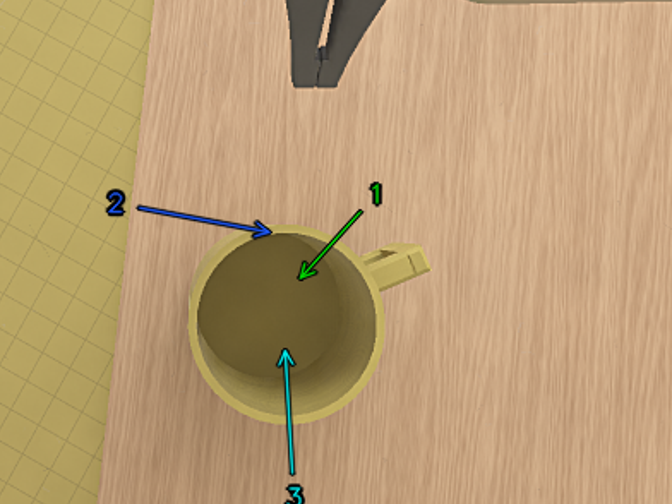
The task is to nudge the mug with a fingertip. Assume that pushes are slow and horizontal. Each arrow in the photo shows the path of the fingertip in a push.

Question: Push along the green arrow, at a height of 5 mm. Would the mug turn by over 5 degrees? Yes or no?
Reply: No
